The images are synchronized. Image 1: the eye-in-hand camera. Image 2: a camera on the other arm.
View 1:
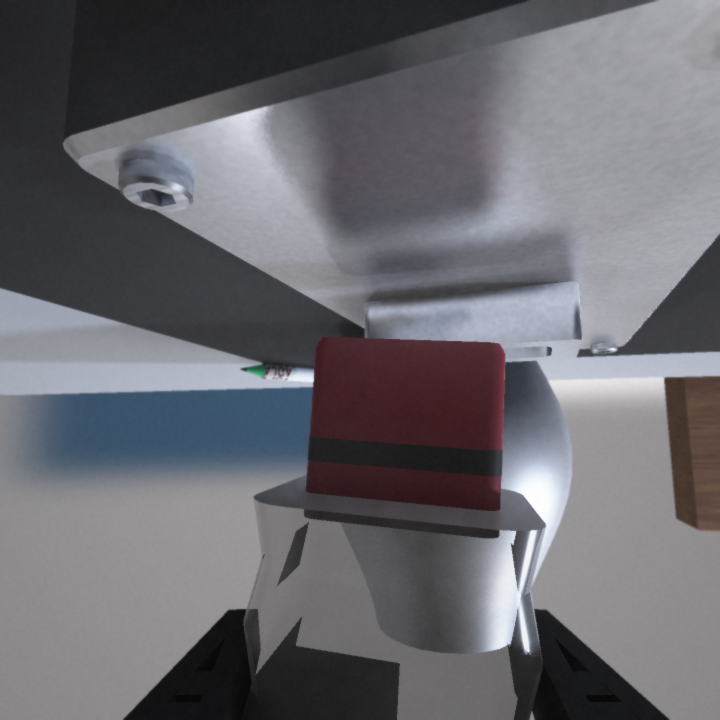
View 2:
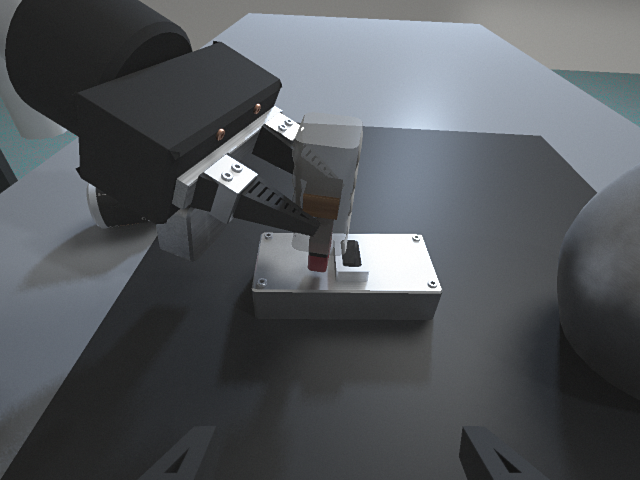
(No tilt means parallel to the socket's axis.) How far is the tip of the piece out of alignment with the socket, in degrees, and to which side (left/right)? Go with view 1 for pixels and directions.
4 degrees, right

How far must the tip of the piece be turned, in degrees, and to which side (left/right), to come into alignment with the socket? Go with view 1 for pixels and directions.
4 degrees, left

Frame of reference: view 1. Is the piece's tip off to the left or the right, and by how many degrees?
The right, 4°

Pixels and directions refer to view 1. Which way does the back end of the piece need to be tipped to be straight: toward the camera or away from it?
The back end needs to be tipped toward the camera.

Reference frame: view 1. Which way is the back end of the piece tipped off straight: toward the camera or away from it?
The back end is tipped away from the camera.

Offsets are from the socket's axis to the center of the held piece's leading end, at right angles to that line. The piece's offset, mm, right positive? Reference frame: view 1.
-8.8 mm

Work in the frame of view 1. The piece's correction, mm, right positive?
8.8 mm

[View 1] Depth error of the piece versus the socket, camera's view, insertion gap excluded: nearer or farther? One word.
nearer
